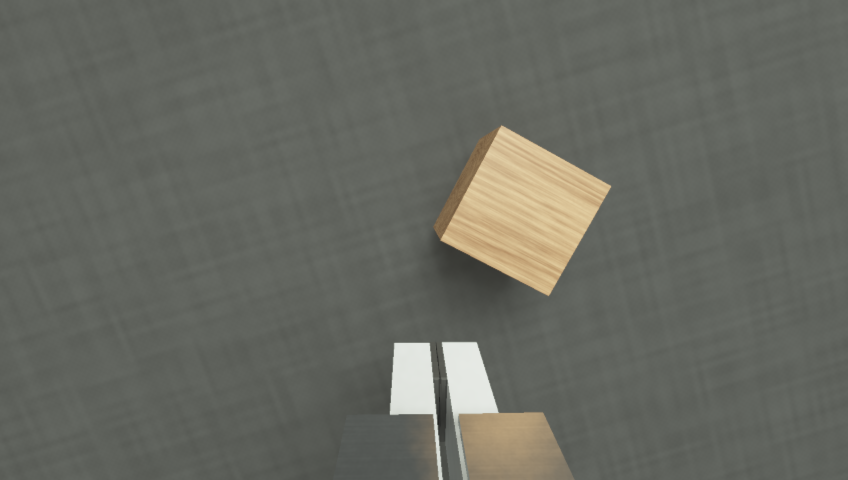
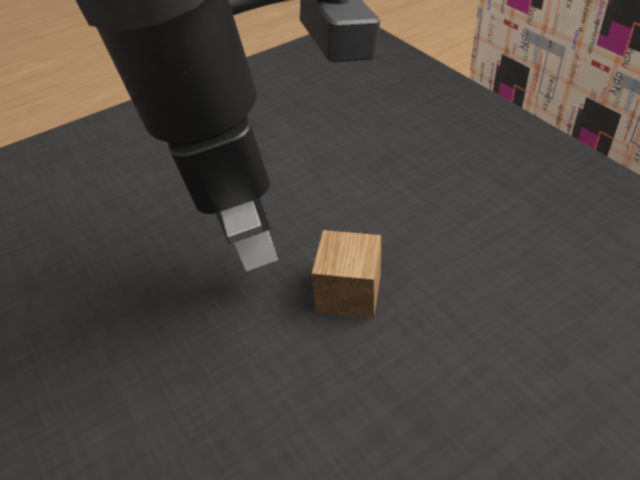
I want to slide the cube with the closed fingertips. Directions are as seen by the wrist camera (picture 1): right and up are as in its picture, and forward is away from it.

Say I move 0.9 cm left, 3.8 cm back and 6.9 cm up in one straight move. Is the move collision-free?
Yes
